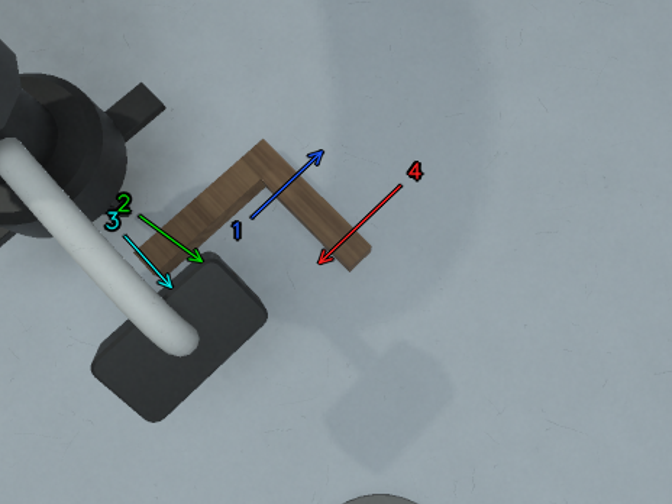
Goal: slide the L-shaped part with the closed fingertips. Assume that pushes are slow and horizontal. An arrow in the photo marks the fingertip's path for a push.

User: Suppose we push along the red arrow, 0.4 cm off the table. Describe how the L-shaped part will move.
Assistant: It slides, and turns clockwise by about 25° (seen from above).
